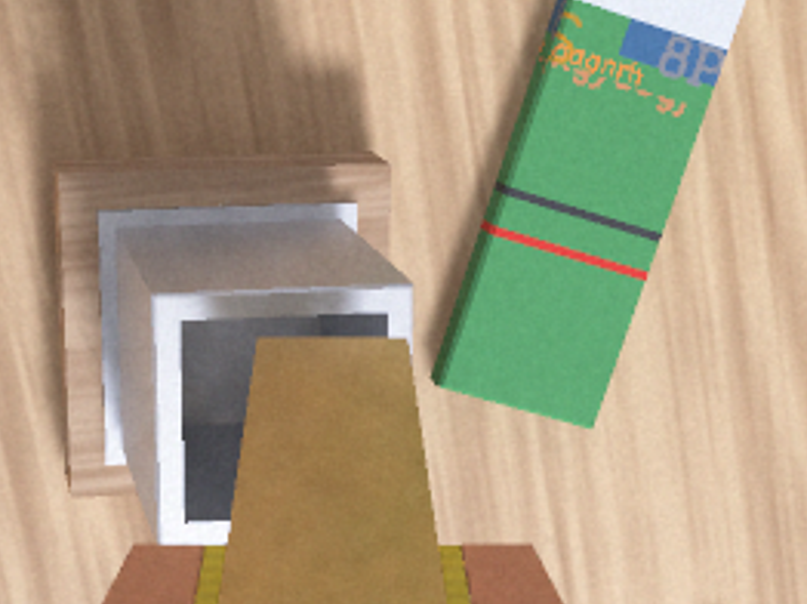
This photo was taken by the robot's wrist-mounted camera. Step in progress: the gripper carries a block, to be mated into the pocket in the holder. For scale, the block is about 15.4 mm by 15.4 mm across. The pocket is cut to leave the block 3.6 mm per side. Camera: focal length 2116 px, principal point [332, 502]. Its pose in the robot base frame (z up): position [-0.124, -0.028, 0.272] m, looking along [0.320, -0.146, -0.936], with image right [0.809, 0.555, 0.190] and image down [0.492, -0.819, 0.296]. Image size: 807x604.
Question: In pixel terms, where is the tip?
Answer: [332, 409]
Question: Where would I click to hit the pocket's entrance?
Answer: [285, 418]
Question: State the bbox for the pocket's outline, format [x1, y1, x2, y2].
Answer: [179, 312, 387, 523]
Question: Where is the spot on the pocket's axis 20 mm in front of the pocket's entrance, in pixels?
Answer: [319, 470]
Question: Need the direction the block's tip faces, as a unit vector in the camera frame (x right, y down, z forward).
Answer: [0.00, -0.30, 0.95]
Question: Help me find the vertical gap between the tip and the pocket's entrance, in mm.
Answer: 11.3 mm
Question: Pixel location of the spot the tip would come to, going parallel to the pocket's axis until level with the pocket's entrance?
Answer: [312, 383]
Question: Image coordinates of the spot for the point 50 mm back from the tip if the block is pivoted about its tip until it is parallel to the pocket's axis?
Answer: [449, 567]
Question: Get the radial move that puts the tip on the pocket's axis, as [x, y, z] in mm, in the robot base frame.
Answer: [-0.3, -4.8, 0.0]
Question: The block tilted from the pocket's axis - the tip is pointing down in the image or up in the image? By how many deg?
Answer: 0 degrees
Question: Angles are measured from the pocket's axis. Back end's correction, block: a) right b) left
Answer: a
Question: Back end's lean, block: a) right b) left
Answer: b
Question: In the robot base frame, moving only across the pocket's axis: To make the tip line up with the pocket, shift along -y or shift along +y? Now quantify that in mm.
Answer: -y, 4.8 mm
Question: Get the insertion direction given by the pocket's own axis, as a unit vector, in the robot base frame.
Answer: [0.00, 0.00, -1.00]
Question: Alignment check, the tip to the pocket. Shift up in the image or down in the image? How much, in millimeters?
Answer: Down, 3.8 mm
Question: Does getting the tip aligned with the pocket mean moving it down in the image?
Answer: Yes
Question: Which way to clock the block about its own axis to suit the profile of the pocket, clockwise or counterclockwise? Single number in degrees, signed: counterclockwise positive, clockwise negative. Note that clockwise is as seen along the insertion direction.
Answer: 0
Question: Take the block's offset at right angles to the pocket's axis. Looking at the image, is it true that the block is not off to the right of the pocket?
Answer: No
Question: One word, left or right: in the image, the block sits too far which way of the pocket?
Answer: right
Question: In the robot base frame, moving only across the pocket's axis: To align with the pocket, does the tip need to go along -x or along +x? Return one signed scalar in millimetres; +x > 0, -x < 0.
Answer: -0.3
